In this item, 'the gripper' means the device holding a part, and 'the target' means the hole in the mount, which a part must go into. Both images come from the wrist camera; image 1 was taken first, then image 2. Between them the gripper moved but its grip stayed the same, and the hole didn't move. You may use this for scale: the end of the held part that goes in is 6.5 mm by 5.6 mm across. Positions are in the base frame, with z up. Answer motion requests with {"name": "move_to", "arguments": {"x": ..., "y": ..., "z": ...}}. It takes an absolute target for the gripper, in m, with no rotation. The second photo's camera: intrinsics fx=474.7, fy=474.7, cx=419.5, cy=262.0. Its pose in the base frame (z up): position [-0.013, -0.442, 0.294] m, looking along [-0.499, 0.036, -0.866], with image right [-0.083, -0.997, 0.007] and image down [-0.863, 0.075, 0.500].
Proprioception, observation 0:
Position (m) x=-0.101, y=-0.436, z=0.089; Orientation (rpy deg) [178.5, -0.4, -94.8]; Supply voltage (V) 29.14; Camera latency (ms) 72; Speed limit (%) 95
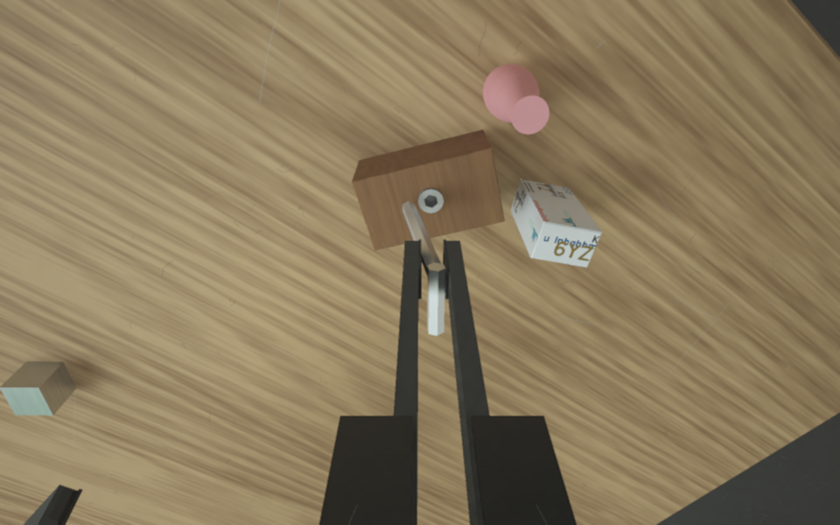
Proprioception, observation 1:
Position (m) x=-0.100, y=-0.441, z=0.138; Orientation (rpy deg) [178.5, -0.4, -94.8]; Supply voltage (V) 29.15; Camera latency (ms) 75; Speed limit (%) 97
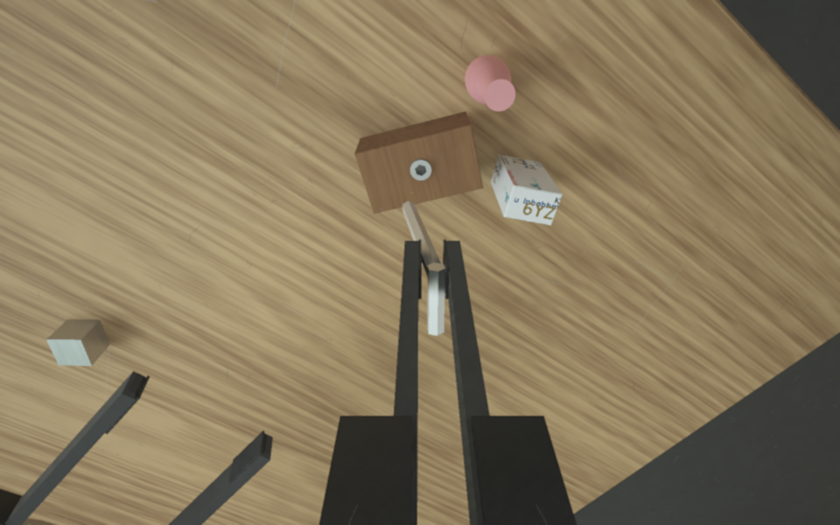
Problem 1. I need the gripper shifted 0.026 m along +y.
{"name": "move_to", "arguments": {"x": -0.100, "y": -0.415, "z": 0.138}}
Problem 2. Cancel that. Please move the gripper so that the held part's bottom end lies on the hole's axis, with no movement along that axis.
{"name": "move_to", "arguments": {"x": -0.101, "y": -0.447, "z": 0.138}}
